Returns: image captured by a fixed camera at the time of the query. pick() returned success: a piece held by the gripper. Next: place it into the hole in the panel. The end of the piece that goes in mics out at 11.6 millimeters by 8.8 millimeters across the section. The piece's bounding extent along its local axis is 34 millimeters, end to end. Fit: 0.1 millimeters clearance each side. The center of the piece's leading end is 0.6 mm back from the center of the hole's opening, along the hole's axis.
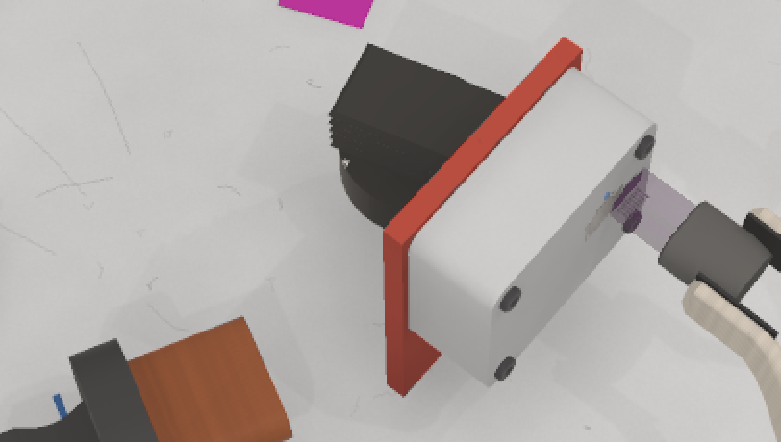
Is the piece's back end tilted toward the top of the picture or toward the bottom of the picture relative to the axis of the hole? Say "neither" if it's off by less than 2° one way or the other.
neither
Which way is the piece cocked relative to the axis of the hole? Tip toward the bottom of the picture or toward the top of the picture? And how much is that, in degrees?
Up, 1°
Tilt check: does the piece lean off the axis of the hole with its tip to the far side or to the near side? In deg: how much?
Near side, 3°
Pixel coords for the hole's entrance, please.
(603, 213)
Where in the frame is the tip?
(626, 191)
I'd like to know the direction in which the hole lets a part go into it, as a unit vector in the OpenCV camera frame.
[-0.78, -0.54, 0.31]
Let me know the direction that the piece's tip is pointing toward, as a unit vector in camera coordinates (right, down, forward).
[-0.78, -0.57, 0.26]
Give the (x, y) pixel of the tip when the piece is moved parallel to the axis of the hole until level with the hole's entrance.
(624, 190)
